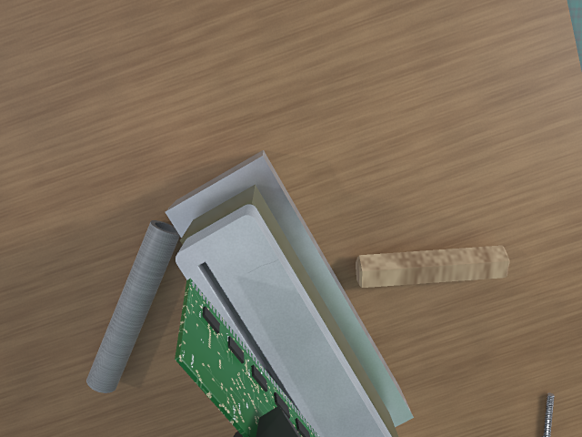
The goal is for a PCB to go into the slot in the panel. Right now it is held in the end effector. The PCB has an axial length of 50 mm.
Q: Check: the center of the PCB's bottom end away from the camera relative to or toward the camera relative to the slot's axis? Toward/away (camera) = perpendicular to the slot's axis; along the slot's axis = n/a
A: toward
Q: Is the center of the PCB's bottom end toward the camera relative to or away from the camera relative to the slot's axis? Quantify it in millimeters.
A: 1 mm toward
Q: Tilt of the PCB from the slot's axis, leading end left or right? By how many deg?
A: 5° left
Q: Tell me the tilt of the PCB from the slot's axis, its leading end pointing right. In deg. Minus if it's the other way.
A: -5
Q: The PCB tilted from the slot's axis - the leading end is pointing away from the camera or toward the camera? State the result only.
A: toward
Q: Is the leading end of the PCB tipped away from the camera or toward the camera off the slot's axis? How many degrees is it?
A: 6° toward
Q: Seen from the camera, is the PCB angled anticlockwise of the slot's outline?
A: Yes
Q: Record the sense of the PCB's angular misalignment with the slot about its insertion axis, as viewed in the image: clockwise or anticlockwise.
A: anticlockwise
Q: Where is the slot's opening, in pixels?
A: (264, 363)
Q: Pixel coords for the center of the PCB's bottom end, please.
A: (262, 369)
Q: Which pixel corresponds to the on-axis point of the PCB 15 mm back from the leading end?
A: (265, 393)
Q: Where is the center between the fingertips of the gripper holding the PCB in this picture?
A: (264, 425)
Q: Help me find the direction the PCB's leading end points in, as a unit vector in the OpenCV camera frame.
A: [-0.11, -0.31, 0.94]
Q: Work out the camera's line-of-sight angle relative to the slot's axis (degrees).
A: 27
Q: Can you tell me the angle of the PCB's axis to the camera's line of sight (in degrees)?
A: 33
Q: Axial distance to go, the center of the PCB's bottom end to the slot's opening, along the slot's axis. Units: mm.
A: 7 mm
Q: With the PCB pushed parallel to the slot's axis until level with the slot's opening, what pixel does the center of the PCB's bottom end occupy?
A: (262, 359)
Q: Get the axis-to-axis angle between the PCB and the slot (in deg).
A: 7
